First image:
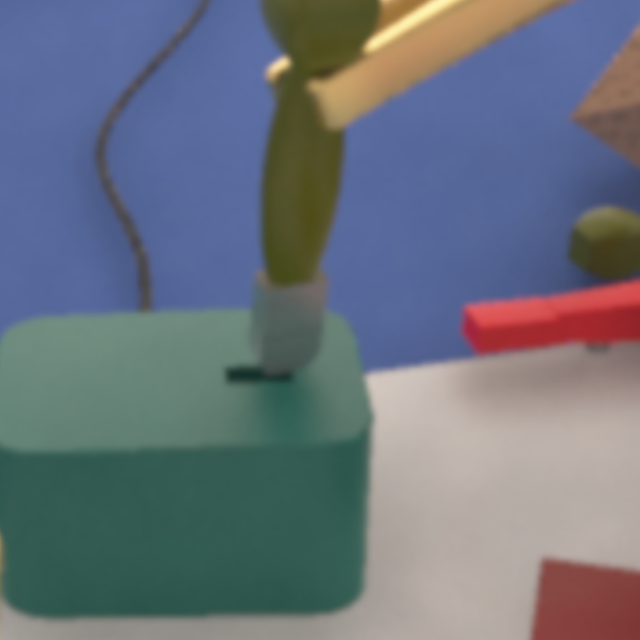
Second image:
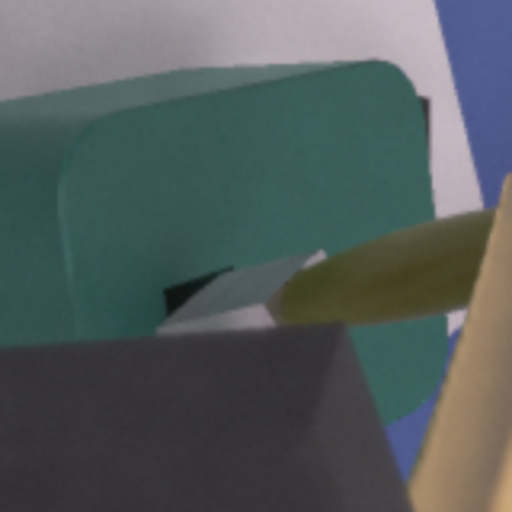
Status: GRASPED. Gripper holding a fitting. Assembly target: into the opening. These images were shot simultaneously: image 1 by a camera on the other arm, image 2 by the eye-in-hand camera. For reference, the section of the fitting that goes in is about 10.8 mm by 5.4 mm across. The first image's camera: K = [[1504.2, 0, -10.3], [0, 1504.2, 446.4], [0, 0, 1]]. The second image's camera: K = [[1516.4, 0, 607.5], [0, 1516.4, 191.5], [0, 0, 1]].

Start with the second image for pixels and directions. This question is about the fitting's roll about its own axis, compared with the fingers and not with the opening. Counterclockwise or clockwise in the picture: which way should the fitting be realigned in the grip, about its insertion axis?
counterclockwise
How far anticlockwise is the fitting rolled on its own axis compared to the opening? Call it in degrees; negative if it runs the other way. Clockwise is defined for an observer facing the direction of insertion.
18
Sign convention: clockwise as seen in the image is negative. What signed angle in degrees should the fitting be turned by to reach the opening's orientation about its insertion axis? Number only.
-18
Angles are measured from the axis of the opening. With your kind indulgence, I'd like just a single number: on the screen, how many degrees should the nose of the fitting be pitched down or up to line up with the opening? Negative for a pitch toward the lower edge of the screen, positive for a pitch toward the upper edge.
+11°
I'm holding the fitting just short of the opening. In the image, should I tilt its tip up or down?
Up
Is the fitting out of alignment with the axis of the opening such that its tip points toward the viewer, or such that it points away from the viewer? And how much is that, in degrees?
7° away
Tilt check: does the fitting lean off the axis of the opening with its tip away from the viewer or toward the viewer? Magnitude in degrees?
7° away
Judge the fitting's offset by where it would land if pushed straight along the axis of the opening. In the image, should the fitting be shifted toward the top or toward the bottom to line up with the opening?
Toward the top
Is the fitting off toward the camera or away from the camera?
toward the camera
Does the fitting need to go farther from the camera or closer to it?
Farther from the camera, by 3.5 mm.
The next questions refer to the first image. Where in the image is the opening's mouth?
(258, 374)
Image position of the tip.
(282, 365)
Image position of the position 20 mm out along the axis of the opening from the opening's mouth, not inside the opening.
(258, 268)
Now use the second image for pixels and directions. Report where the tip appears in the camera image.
(182, 325)
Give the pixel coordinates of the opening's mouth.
(203, 302)
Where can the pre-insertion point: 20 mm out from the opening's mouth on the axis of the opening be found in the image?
(341, 309)
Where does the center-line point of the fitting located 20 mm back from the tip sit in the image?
(308, 296)
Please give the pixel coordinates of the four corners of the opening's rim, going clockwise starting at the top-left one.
(163, 289), (233, 265), (240, 314), (170, 341)
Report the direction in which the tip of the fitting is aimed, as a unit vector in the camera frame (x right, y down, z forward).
[-0.81, 0.20, 0.55]
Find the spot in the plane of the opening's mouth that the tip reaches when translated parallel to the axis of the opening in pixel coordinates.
(178, 325)
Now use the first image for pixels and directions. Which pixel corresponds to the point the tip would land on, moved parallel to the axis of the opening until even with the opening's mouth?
(282, 368)
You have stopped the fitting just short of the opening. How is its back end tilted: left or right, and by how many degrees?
Right, 4°
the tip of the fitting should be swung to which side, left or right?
right
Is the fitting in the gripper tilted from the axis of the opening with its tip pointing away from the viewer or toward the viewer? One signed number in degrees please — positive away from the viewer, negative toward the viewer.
12
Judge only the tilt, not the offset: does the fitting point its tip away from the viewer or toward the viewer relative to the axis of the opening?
away
